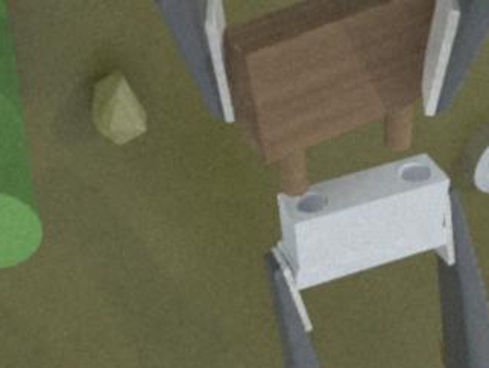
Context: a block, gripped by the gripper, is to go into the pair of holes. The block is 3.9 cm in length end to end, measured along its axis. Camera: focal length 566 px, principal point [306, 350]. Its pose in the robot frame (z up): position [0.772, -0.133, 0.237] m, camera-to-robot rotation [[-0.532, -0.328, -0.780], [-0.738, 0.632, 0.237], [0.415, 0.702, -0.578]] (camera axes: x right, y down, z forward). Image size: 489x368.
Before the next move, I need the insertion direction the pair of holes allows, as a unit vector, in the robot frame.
[-0.85, 0.53, 0.01]

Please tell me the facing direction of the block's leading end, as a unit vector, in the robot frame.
[-0.87, 0.49, 0.02]

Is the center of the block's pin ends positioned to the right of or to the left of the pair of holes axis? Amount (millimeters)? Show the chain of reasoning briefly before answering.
Leading end at [347, 167], pair of holes at [363, 186]
Gap along the axis ≈ 7.6 mm
Pushed straight in, it lands at [348, 191]
Its miss has a component of 15.4 px left
Scale that way ≈ 3.65 px/mm
Offset = 15.4 / 3.65 = 4.2 mm
=> left, 4.2 mm

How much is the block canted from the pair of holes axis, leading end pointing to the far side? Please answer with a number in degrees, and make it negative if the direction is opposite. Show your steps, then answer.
If it were straight, the block would be seen about 57° from end-on
It's seen about 56° from end-on
Its back end leans 57 - 56 = 1° to the near side, so its leading end points to the far side
=> +1

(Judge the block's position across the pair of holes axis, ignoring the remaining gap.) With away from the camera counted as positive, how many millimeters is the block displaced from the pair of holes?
-1.9 mm

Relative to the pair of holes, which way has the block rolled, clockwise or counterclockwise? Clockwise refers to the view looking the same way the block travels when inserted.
counterclockwise

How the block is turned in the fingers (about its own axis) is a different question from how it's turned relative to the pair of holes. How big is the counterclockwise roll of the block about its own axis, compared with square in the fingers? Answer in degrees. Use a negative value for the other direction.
+28

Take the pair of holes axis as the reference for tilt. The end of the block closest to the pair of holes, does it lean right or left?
It leans right.

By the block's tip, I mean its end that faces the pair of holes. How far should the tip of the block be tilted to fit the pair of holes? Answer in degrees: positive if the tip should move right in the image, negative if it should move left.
-3°
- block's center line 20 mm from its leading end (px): [343, 93]
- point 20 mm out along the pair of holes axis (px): [364, 118]
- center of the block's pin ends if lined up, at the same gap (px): [363, 162]
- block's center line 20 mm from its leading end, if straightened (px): [347, 92]
